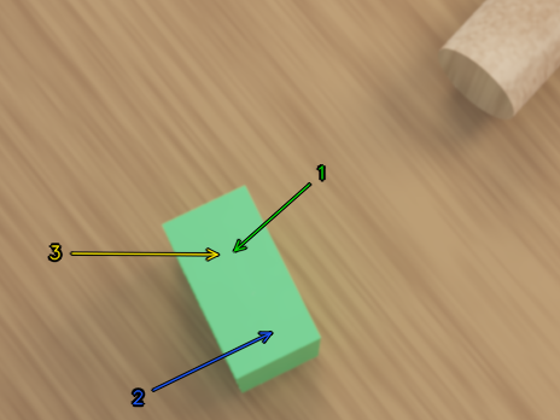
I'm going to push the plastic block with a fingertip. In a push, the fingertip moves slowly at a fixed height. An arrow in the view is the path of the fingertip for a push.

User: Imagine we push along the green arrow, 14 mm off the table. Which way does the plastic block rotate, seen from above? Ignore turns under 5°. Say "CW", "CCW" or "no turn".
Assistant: CCW
